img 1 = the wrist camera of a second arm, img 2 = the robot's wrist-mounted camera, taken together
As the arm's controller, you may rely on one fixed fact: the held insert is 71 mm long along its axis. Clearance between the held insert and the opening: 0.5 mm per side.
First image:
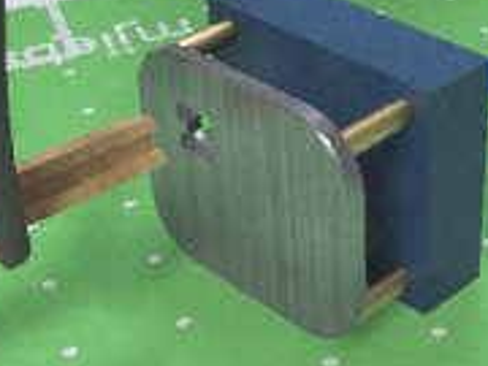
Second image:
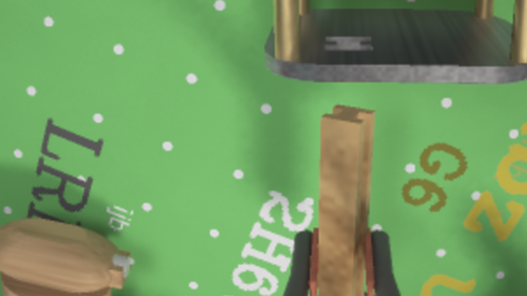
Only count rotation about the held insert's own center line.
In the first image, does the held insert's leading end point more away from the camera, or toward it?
Away
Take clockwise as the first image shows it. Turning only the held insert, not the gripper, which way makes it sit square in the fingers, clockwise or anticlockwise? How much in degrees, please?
Clockwise, 22°
